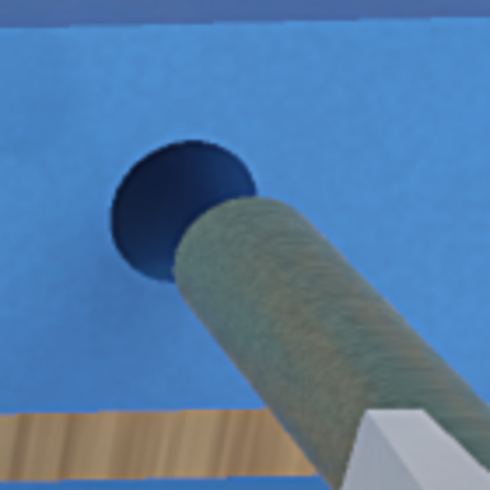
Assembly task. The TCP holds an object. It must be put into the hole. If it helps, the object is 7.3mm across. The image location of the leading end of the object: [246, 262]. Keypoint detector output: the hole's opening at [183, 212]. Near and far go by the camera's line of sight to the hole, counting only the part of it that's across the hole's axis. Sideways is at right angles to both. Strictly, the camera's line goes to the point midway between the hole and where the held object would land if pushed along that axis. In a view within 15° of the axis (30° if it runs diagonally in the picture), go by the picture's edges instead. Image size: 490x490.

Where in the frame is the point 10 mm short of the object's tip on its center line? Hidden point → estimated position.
[309, 334]
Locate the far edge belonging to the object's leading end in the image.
[302, 296]
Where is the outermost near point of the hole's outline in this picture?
[124, 176]
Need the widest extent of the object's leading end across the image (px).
149
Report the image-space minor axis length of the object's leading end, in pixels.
124
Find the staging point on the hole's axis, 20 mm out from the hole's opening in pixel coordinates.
[346, 308]
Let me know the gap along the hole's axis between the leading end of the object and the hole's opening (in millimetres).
10.9
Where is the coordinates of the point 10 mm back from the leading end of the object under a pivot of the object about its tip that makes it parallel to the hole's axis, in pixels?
[333, 314]
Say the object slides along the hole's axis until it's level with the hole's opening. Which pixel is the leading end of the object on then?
[164, 212]
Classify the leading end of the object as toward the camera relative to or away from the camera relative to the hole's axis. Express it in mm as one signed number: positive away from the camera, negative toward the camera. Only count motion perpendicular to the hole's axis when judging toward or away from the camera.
-0.9
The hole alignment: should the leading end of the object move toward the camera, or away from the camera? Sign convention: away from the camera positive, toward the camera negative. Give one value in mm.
0.9
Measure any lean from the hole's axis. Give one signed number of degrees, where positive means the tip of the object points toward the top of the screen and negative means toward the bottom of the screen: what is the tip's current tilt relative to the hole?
8
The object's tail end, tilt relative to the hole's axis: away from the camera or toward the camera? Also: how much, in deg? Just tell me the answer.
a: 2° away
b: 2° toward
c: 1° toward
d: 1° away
b
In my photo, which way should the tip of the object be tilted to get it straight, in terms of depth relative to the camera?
Toward the camera
